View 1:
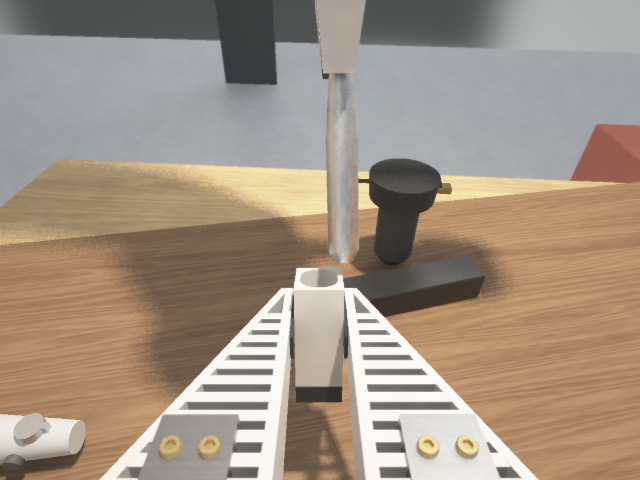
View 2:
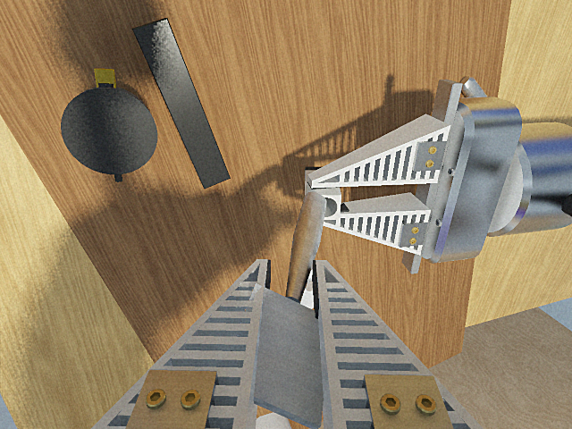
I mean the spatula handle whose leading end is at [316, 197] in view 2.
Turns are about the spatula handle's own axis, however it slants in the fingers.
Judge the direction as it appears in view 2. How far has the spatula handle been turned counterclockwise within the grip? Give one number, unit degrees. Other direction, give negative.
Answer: -24
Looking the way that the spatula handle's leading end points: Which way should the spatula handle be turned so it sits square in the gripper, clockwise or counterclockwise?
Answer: counterclockwise
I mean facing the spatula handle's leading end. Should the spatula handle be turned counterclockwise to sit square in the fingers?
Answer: no
